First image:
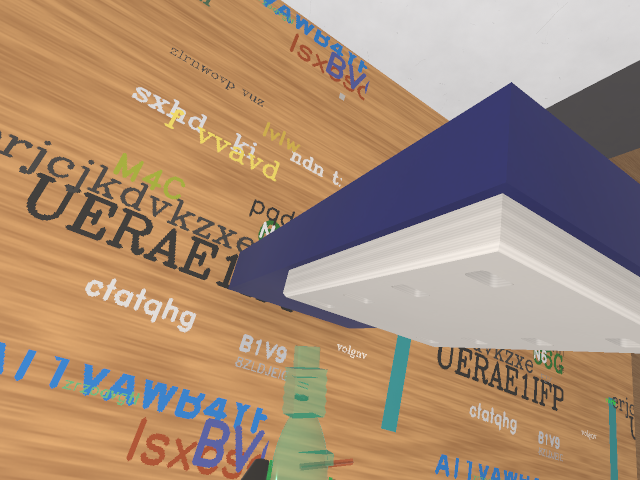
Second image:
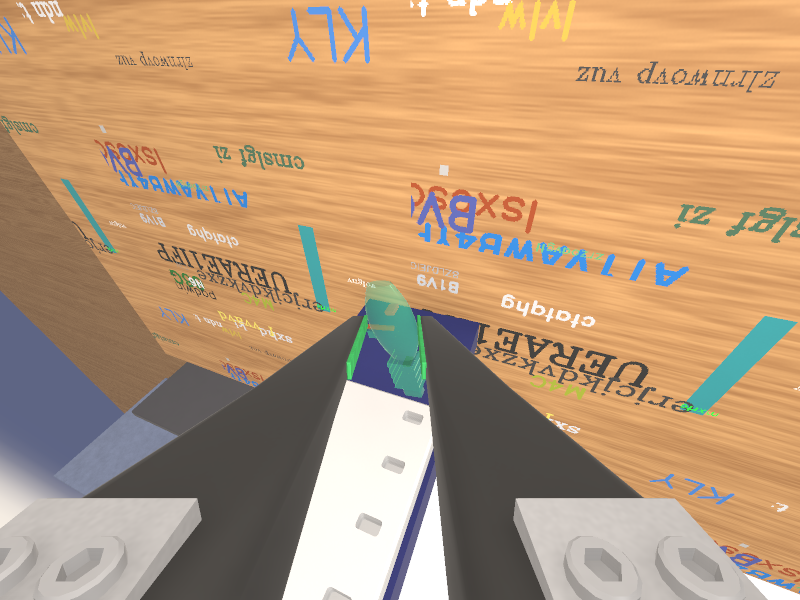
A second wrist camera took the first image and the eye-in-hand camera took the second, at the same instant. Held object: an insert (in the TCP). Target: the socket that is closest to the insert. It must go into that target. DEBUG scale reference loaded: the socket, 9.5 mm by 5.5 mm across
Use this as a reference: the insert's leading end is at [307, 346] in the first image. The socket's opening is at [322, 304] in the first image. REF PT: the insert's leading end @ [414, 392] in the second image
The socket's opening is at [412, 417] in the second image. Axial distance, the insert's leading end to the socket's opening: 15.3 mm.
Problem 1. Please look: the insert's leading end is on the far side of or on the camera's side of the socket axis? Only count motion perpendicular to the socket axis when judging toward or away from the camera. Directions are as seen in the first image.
far side
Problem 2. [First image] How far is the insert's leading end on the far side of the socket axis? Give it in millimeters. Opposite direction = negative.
3
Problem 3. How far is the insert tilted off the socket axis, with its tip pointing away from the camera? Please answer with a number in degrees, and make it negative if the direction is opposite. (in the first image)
-6
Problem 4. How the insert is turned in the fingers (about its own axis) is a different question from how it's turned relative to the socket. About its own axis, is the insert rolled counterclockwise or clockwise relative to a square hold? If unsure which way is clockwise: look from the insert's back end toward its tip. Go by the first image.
clockwise
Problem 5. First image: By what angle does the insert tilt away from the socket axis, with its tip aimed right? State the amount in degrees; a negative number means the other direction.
-10
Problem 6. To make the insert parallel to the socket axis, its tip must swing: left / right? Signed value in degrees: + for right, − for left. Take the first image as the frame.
10
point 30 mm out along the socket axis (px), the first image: [302, 391]
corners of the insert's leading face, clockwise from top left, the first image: [294, 345], [315, 346], [320, 347], [299, 346]
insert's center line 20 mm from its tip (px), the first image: [303, 407]
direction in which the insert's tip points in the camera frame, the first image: [0.06, -0.96, 0.26]
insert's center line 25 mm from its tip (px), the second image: [401, 352]
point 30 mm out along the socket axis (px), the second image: [410, 377]
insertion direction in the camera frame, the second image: [0.05, 0.78, 0.63]
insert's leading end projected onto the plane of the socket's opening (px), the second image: [415, 411]
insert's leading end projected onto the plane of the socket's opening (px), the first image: [317, 304]
